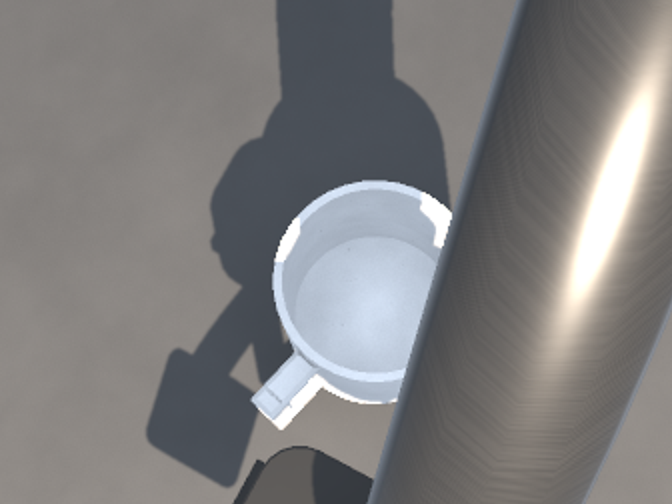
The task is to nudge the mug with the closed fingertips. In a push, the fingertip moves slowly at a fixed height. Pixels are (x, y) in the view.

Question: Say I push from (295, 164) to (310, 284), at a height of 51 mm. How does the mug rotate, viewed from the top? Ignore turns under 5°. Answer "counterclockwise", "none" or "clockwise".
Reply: counterclockwise
